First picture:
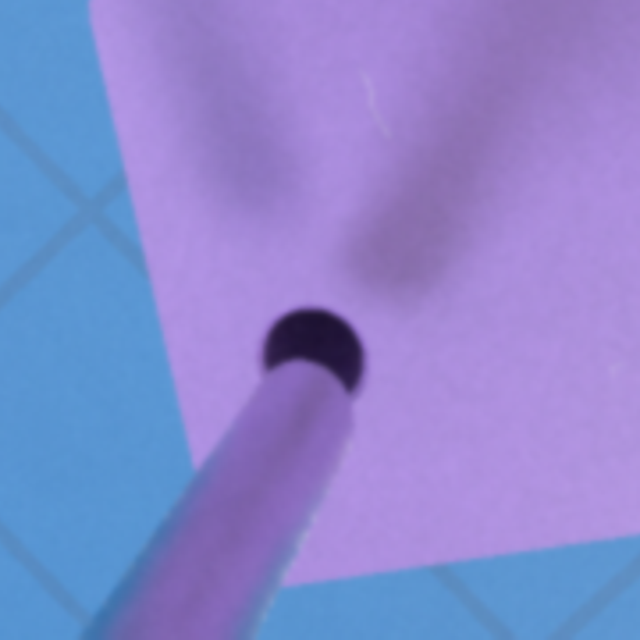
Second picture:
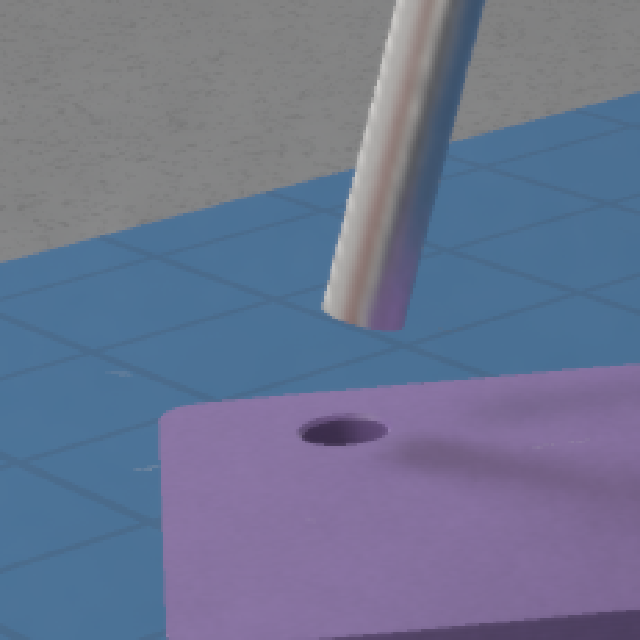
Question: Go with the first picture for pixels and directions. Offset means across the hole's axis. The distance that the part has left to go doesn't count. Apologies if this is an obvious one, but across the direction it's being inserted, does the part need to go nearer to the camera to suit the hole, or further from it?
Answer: further
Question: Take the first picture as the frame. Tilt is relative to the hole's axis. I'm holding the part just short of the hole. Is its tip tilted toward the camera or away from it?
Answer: Away from the camera.
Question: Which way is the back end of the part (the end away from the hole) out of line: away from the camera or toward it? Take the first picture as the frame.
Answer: Toward it
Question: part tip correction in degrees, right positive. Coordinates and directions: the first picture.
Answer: -8
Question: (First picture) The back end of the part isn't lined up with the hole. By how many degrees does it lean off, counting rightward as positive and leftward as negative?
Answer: -8°
